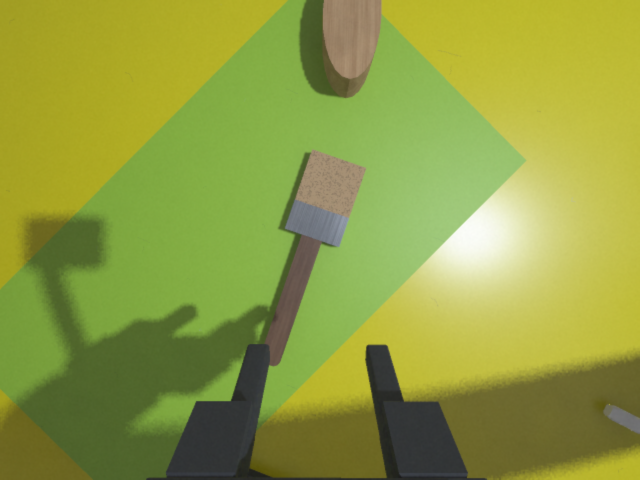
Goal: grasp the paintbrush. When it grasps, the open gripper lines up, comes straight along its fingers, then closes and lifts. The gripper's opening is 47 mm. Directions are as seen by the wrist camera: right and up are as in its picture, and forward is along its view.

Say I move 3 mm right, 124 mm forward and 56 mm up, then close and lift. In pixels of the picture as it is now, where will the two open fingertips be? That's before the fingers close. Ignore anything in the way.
(295, 239) and (349, 239)

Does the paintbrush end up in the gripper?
Yes.

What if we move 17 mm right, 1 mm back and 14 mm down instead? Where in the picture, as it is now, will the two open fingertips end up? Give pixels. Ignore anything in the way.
(304, 382) and (400, 382)

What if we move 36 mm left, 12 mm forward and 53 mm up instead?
(204, 245) and (293, 245)

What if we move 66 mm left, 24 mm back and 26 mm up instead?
(104, 309) and (216, 310)

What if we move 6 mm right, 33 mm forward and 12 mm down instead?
(287, 353) and (367, 354)

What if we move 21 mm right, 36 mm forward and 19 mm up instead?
(313, 301) and (392, 302)

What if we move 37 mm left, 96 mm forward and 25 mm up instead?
(240, 279) and (301, 279)

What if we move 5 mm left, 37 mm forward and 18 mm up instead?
(271, 303) and (349, 303)

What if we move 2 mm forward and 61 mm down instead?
(270, 474) and (364, 474)
